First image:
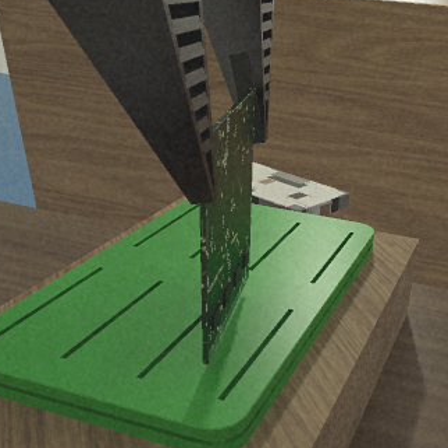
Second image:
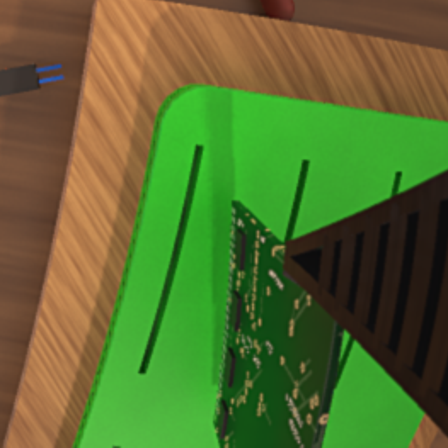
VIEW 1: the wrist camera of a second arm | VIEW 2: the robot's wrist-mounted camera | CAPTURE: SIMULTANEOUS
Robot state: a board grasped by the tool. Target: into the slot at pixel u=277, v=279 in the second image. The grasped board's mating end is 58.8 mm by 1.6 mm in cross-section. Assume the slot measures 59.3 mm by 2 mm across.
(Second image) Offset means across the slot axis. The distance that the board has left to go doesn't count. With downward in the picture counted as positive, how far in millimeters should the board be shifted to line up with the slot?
-8.3 mm

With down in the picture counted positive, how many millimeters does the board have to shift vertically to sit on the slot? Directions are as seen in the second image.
-8.3 mm

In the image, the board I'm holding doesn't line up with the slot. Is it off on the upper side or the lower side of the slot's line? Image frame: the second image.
lower

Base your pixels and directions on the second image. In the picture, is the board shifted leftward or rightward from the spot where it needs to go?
It's shifted leftward.

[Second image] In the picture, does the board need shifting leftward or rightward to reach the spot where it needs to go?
It needs shifting rightward.

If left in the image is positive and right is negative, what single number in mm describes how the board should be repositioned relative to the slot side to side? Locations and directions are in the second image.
-12.4 mm

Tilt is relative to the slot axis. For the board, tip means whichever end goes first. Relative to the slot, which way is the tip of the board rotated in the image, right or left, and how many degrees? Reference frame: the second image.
Right, 2 degrees

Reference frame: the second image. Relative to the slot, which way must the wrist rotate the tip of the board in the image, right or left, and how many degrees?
Left, 2 degrees

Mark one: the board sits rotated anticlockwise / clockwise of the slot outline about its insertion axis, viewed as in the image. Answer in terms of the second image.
anticlockwise

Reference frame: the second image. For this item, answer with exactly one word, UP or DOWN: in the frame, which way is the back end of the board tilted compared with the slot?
UP

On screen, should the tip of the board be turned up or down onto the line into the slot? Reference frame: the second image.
up
